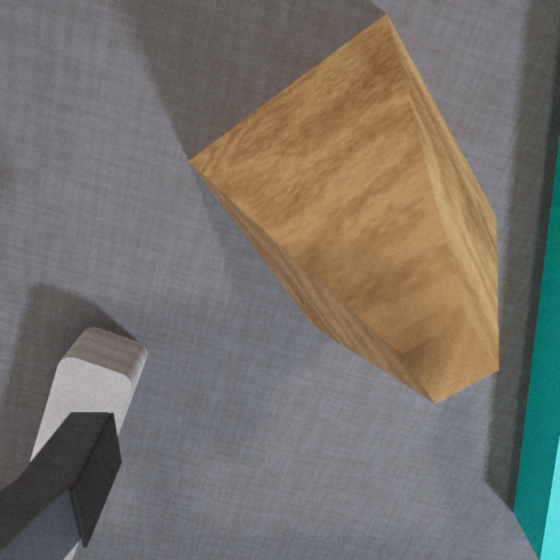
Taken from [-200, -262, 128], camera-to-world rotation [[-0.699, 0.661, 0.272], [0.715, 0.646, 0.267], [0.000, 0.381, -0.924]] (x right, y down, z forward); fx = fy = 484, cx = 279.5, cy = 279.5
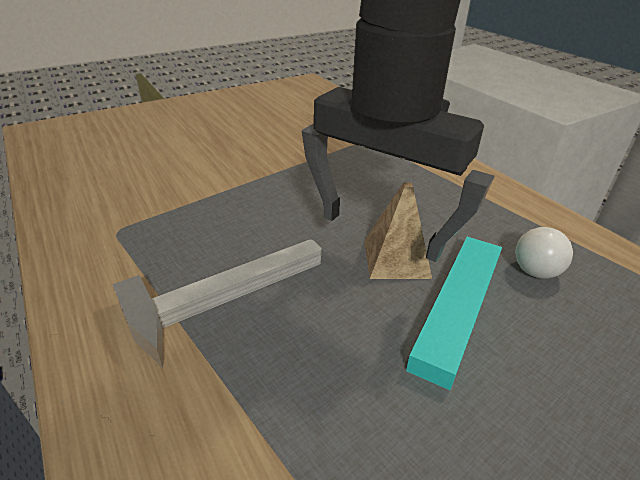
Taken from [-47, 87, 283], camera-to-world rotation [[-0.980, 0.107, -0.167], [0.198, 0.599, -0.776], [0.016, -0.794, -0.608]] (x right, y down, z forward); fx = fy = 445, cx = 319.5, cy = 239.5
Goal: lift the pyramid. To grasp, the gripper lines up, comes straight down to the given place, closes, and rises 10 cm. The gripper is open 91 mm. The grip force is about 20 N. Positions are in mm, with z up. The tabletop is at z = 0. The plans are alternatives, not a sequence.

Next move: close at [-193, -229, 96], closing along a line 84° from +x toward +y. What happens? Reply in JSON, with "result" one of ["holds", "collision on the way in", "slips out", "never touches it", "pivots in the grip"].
{"result": "never touches it"}

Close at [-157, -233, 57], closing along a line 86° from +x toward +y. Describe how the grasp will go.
The fingers miss it, and close on air.

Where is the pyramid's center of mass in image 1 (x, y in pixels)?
[359, 212]

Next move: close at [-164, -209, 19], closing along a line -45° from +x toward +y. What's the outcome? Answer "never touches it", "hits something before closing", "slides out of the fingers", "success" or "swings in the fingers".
slides out of the fingers

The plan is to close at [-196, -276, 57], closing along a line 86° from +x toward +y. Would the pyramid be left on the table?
Yes

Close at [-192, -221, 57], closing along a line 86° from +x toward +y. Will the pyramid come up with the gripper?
Yes

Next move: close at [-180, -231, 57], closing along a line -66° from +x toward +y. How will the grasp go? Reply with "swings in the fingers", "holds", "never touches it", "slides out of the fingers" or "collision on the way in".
slides out of the fingers

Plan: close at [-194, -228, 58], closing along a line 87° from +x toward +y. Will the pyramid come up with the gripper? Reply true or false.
true

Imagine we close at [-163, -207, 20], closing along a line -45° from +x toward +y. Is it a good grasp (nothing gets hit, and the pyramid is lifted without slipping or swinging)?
No
